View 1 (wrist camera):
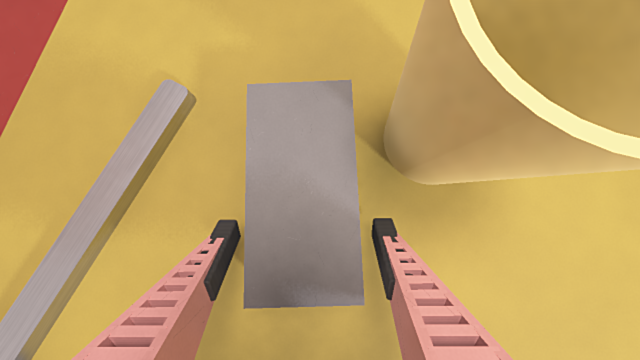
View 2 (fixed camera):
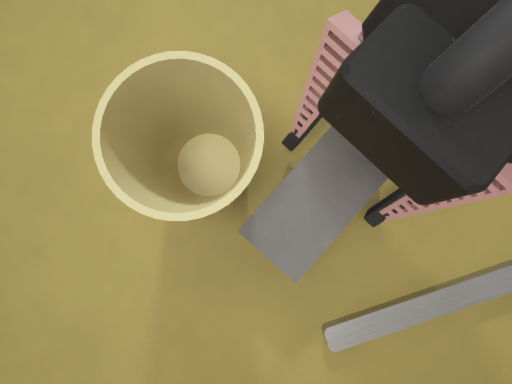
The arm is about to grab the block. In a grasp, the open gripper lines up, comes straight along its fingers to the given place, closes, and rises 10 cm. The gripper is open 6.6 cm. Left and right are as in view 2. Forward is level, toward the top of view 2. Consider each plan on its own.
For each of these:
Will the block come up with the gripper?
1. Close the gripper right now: Yes.
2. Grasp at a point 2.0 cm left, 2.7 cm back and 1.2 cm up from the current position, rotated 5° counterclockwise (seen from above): Yes.
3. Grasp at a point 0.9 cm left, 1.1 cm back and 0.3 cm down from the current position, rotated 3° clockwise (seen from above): Yes.
